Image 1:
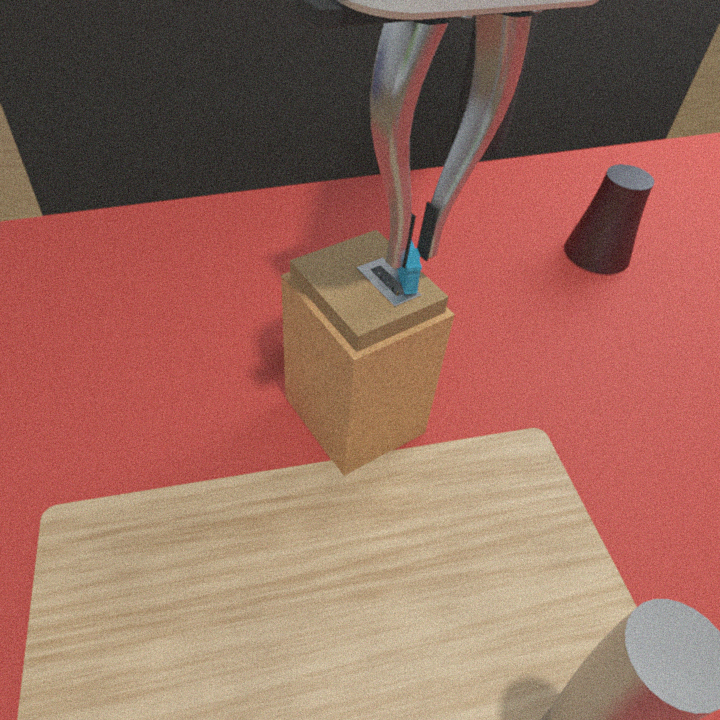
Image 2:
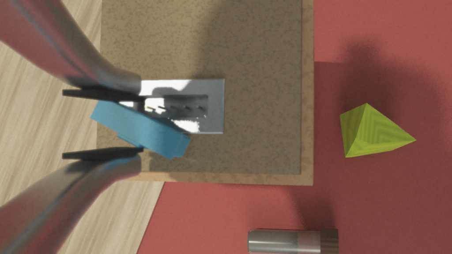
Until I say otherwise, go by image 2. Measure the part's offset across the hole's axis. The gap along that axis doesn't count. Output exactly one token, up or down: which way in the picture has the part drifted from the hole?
down
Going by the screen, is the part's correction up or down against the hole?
The correction is up on the screen.
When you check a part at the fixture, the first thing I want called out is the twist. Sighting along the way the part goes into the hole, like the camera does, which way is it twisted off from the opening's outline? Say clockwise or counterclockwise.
clockwise
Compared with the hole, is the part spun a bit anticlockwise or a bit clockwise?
clockwise
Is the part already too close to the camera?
No
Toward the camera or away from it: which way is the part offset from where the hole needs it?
Away
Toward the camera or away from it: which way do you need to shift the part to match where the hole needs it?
Toward
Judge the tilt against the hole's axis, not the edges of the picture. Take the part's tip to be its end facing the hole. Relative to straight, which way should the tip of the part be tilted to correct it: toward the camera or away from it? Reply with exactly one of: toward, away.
toward
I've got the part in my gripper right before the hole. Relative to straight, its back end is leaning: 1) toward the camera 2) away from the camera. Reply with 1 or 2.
1
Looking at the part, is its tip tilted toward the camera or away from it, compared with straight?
away
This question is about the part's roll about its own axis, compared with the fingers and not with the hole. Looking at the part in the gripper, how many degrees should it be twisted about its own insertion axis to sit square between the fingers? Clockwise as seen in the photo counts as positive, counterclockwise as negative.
-26°
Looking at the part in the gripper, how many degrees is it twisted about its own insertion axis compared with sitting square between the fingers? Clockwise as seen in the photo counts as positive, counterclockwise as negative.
26°
